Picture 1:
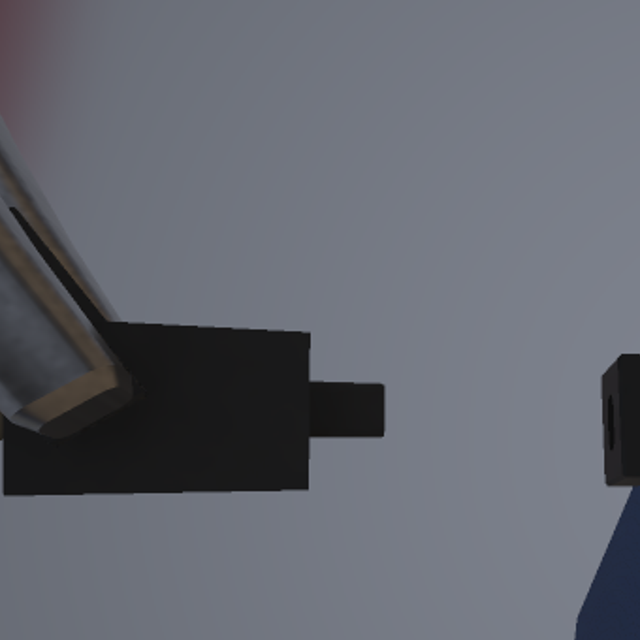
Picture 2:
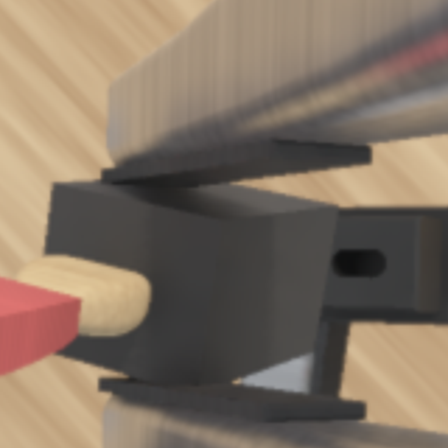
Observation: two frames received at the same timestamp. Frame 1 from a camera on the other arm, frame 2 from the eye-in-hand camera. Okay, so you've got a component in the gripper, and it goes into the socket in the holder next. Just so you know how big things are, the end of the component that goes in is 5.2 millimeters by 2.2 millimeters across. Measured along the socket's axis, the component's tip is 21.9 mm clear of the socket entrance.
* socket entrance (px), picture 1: (611, 422)
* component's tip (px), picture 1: (383, 410)
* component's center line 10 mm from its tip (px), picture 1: (264, 408)
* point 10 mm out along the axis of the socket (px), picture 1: (512, 423)
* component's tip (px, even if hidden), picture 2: (282, 255)
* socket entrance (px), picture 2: (358, 263)
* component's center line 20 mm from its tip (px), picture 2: (172, 277)
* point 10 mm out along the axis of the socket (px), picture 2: (320, 260)
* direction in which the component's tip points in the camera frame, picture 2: [0.48, -0.14, 0.86]
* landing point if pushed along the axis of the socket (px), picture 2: (370, 262)
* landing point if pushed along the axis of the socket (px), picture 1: (610, 411)

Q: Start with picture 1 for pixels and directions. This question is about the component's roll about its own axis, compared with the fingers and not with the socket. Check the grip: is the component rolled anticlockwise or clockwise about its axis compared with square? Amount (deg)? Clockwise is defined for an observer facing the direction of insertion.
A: clockwise, 12 degrees

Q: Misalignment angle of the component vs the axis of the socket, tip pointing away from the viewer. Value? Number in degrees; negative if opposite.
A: 6

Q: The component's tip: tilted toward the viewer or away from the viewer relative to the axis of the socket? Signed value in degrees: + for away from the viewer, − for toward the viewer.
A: 6

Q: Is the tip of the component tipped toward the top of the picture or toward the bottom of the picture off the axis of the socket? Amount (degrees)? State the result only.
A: down, 1 degree

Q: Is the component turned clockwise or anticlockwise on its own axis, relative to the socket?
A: clockwise
